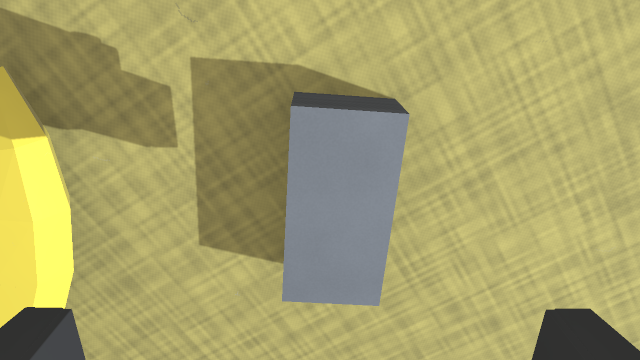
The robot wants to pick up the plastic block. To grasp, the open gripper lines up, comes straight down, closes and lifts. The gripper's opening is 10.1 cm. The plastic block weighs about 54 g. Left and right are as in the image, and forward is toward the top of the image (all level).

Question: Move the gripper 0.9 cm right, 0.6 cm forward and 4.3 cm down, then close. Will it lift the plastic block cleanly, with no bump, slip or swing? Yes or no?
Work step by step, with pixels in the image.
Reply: Open fingertips: (180, 226) and (500, 228)
Their height above the table: 3.0 cm
Way in: clear.
Between the pads: nothing. They close 0.7 cm short of it.
Answer: No
